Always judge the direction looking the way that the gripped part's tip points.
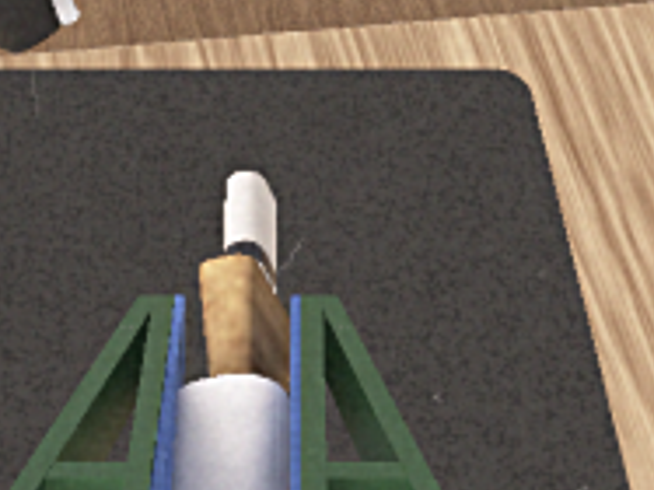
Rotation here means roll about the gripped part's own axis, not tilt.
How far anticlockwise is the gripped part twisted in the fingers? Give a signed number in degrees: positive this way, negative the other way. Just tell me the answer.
18.6

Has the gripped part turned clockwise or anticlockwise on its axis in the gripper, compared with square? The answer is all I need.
Anticlockwise
